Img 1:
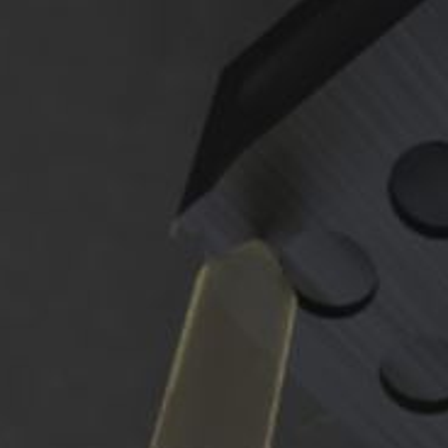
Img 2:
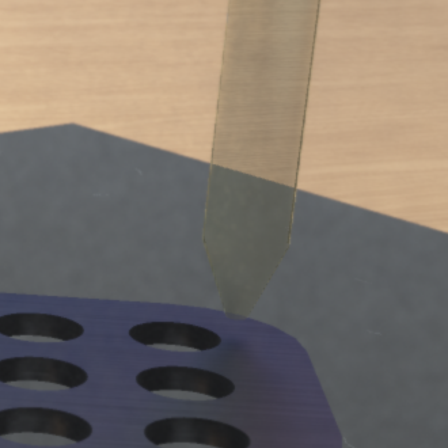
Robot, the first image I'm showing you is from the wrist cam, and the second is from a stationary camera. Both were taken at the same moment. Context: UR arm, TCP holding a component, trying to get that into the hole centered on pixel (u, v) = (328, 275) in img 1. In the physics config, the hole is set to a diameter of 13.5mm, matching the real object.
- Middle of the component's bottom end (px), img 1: (257, 250)
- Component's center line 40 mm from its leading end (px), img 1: (214, 435)
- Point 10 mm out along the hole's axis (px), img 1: (321, 316)
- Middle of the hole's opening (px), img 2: (174, 336)
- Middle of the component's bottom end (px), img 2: (236, 316)
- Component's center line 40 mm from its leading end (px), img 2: (269, 41)
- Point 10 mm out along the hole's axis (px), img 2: (181, 270)
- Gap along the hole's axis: 2 mm
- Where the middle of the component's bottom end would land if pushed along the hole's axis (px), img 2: (234, 331)
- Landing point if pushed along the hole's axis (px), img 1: (259, 241)

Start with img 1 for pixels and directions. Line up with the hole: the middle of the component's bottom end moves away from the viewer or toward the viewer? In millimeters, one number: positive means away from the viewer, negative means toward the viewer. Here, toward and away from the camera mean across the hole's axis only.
2

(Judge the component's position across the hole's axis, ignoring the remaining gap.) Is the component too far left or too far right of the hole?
left

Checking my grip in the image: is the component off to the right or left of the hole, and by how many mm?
Left, 10 mm

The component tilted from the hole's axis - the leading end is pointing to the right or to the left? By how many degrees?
0 degrees
